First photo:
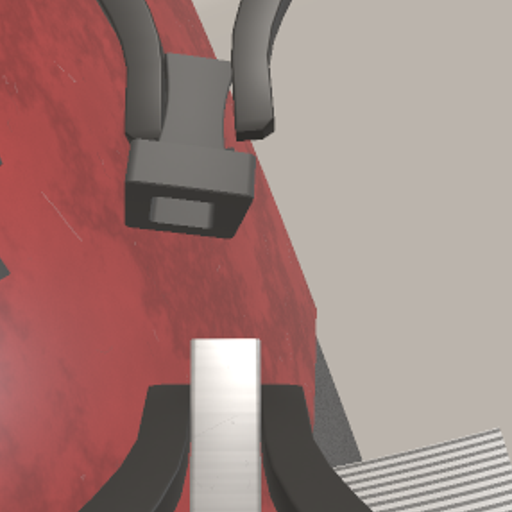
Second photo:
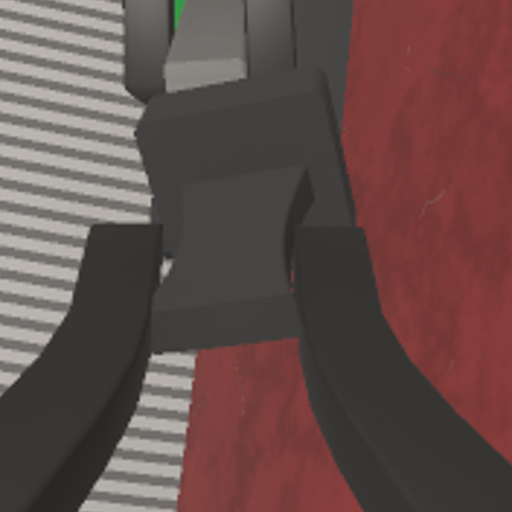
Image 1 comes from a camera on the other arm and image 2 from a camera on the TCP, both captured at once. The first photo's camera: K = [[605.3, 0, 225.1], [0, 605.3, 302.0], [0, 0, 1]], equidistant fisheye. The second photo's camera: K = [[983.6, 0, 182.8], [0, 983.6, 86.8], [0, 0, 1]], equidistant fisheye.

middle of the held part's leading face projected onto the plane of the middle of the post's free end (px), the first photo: (181, 343)
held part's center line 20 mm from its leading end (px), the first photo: (193, 122)
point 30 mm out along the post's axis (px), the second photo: (189, 188)

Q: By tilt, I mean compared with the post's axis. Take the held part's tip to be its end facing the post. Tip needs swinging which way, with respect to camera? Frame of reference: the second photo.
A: Away from the camera.

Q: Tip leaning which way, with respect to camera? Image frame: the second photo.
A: Toward the camera.

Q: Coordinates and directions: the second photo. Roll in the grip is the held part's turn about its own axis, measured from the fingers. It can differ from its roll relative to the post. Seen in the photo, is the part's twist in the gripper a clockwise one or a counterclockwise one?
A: It's a counterclockwise twist.

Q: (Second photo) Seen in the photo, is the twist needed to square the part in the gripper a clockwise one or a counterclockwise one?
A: It's a clockwise twist.
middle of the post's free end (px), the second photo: (206, 97)
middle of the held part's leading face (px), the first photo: (183, 213)

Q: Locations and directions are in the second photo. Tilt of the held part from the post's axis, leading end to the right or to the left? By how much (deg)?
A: right, 4°

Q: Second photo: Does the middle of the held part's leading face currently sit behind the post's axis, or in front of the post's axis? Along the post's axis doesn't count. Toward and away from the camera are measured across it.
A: in front

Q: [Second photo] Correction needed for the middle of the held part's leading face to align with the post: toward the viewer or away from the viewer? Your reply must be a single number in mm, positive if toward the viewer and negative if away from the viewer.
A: -2.2

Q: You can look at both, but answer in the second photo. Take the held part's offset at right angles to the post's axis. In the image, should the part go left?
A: Yes
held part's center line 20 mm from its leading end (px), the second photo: (236, 244)
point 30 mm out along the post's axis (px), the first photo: (225, 189)
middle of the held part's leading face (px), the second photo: (254, 161)
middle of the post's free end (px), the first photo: (225, 344)

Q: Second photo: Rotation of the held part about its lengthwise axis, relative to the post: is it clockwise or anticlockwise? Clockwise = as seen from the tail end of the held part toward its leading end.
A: anticlockwise

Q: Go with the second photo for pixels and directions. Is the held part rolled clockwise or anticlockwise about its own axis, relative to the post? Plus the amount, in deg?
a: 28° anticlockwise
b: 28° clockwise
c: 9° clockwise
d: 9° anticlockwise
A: d
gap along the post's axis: 24.8 mm
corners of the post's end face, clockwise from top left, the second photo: (163, 63), (242, 58), (248, 131), (171, 135)
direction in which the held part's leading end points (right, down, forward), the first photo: [-0.07, 0.97, -0.24]
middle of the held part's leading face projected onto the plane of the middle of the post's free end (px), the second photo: (257, 89)
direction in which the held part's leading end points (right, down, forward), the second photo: [0.16, -0.39, 0.91]

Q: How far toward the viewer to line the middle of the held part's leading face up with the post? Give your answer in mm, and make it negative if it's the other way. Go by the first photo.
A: -0.5
